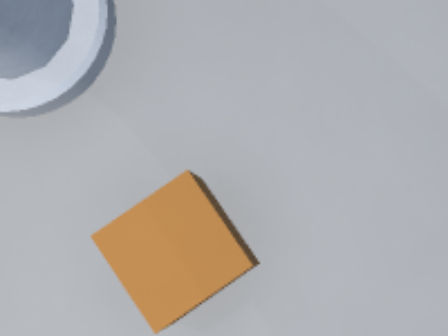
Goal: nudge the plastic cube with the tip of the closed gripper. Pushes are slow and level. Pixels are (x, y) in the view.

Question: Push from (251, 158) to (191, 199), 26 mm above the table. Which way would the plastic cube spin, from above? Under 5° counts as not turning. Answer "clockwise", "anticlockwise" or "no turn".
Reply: anticlockwise

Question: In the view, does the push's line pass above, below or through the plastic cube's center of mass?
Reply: Above it

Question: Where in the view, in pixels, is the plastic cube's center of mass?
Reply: (180, 250)

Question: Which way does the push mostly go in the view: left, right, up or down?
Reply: left
